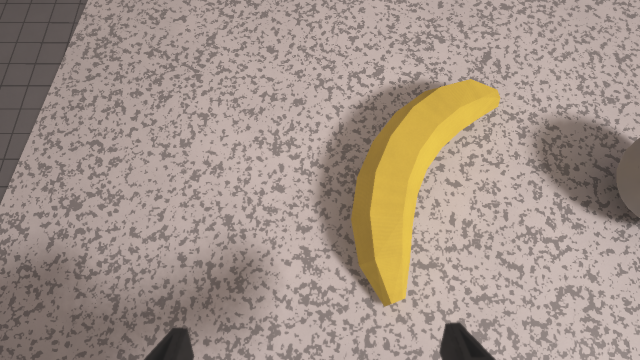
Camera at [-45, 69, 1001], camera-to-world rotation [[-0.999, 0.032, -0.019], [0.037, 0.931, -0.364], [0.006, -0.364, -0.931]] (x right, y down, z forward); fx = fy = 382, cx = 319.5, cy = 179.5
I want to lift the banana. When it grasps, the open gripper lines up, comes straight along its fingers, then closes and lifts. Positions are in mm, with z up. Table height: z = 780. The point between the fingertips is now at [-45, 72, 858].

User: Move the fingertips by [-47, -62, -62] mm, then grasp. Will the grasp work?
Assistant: Yes.

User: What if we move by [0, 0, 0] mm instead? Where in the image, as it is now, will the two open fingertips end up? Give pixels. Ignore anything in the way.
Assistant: [192, 341] and [443, 337]

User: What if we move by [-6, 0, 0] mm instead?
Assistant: [208, 341] and [459, 336]

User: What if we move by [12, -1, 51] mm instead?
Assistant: [68, 344] and [458, 336]

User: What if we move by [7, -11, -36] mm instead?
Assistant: [202, 313] and [397, 309]
